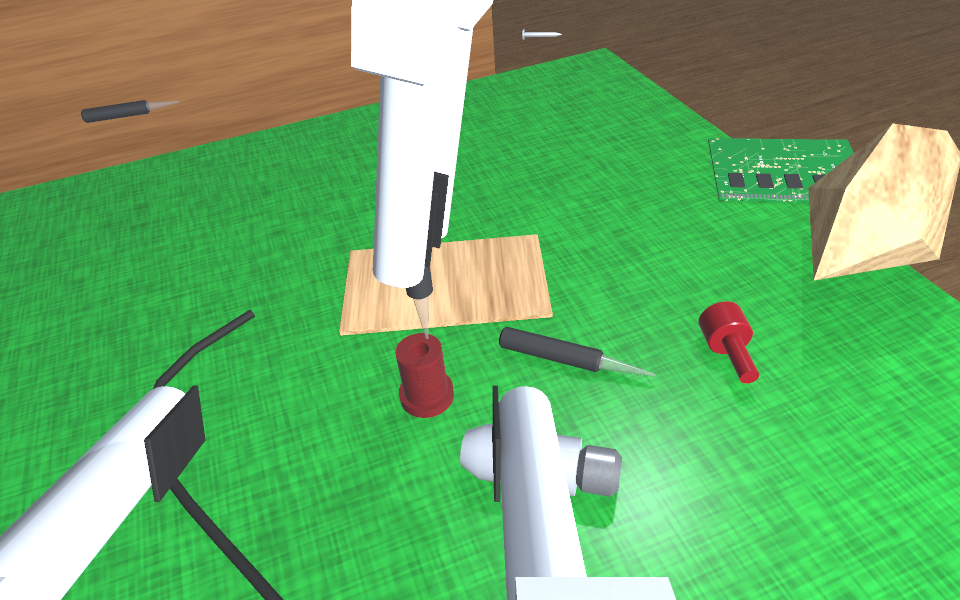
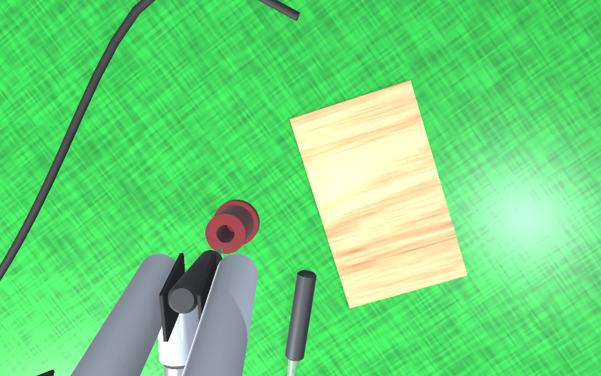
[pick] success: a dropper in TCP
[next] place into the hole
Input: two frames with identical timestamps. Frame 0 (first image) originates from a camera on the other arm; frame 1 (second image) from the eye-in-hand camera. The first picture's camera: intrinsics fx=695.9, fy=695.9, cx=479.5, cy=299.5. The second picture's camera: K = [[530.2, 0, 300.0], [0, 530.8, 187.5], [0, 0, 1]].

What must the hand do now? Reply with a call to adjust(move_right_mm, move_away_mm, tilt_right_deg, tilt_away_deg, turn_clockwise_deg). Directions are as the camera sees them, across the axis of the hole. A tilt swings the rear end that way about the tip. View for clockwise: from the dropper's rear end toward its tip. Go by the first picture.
adjust(-3.7, 1.8, -1, -2, 0)
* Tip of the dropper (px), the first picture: (426, 338)
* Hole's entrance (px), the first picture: (418, 349)
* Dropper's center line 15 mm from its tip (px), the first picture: (422, 306)
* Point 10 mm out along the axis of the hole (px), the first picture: (414, 330)
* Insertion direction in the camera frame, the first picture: [0.07, 0.74, 0.67]
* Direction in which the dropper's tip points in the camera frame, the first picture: [0.06, 0.76, 0.65]
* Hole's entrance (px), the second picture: (225, 233)
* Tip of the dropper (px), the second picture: (221, 247)
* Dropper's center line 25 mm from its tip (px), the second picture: (209, 264)
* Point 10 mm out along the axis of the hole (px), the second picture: (220, 239)
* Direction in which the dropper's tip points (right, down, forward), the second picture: [0.04, -0.13, 0.99]
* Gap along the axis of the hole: 6.9 mm
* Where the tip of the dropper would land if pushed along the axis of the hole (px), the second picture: (225, 243)
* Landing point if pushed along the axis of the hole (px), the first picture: (429, 351)
